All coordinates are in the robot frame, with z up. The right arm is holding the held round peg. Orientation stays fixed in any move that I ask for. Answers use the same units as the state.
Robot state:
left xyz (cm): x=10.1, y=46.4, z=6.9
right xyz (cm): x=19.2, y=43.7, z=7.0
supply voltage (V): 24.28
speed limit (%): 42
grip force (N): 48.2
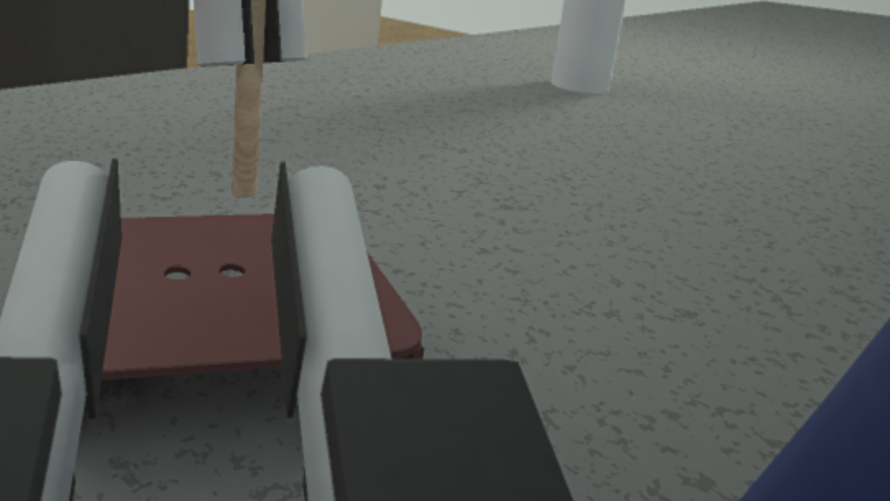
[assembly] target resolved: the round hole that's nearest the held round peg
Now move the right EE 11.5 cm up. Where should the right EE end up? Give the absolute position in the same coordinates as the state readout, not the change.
x=19.2, y=43.7, z=18.5

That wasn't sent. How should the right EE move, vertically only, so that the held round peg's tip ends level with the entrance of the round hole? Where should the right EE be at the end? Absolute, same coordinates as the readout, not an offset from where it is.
x=19.2, y=43.7, z=4.4
